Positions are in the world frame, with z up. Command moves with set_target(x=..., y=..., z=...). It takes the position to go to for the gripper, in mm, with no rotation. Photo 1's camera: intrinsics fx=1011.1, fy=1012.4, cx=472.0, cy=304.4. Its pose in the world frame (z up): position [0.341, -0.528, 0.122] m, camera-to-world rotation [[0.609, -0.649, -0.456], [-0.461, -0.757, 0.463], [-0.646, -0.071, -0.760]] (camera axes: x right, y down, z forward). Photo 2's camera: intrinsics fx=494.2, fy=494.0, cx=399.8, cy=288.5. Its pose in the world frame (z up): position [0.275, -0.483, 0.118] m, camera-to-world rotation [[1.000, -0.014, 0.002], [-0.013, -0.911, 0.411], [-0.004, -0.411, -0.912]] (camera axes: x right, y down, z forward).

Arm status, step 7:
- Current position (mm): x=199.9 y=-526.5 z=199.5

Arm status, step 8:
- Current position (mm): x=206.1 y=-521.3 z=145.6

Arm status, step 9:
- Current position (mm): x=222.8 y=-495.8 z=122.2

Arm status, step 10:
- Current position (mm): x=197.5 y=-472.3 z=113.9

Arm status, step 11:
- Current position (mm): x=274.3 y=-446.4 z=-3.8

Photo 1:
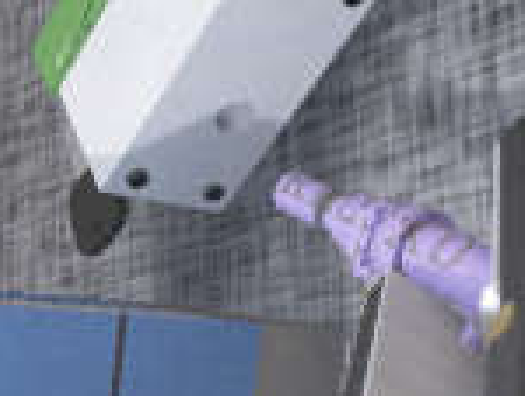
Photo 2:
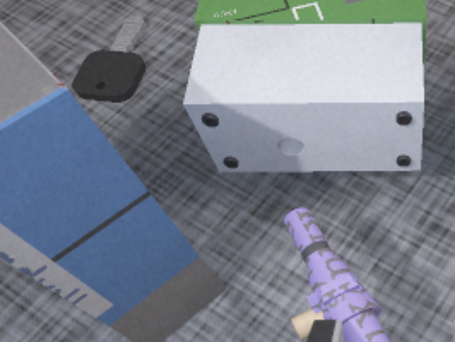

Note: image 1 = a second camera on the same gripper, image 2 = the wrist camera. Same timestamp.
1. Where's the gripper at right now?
x=274.3 y=-446.4 z=-3.8

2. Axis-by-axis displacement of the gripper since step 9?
x=51.5 y=49.4 z=-126.0

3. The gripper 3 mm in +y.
set_target(x=274.3, y=-443.4, z=-3.8)
